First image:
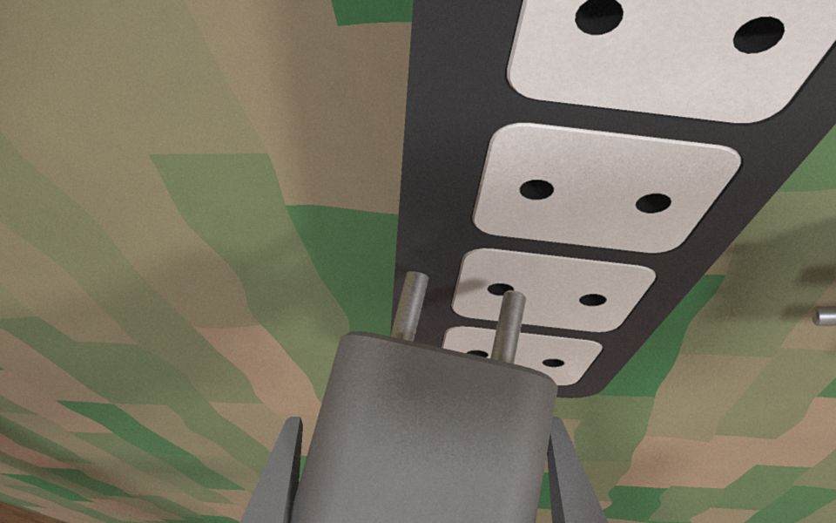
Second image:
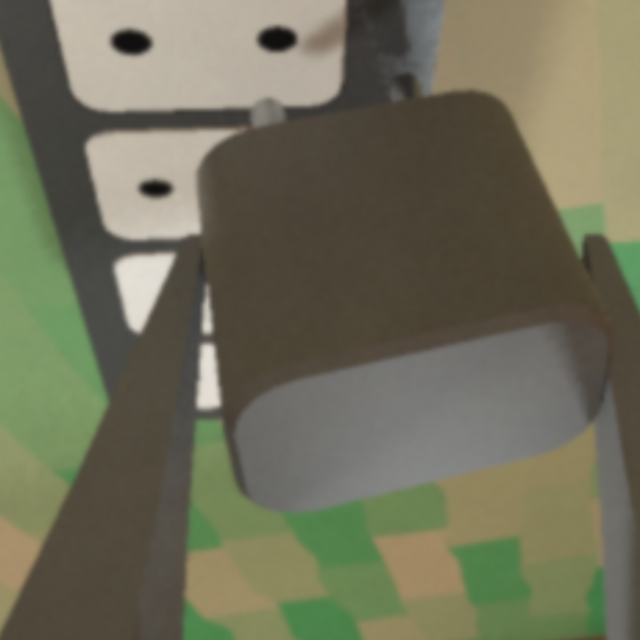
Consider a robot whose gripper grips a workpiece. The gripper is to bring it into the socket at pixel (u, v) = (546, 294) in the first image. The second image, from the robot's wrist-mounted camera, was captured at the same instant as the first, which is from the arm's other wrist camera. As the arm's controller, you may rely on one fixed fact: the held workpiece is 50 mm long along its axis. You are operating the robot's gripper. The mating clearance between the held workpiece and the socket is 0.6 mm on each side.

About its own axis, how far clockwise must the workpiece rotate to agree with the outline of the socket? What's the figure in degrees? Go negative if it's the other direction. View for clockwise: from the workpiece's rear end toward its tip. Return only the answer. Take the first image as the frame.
+4.4
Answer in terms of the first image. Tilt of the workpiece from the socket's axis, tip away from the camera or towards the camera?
towards
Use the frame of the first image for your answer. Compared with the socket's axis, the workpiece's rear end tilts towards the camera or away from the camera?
away
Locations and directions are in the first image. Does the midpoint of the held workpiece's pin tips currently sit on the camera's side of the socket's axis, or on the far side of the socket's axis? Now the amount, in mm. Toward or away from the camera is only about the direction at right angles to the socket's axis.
camera's side, 10.3 mm
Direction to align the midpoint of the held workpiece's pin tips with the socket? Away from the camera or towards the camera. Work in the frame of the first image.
away
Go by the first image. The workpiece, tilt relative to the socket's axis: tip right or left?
right
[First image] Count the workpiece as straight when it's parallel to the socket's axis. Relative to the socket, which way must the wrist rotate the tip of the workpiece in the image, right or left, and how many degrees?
Left, 9.0 degrees
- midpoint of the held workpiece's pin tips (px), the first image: (466, 283)
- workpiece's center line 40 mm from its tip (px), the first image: (418, 498)
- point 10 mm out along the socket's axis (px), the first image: (546, 339)
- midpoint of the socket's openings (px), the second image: (204, 40)
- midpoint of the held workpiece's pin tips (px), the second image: (335, 95)
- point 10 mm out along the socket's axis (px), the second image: (202, 100)
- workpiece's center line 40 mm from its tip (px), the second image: (404, 337)
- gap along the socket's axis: 3.7 mm
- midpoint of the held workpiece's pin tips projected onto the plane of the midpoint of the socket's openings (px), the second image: (334, 74)
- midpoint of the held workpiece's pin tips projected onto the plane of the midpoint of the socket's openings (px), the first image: (467, 266)
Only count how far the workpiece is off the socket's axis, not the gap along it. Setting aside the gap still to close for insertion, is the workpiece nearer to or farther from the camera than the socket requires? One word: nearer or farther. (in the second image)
farther
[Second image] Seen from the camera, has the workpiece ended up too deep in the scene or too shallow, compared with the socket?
Too deep
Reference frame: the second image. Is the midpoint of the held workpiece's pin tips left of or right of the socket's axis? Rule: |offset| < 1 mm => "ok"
right
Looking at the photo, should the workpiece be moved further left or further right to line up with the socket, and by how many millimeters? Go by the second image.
Further left, 17.3 mm
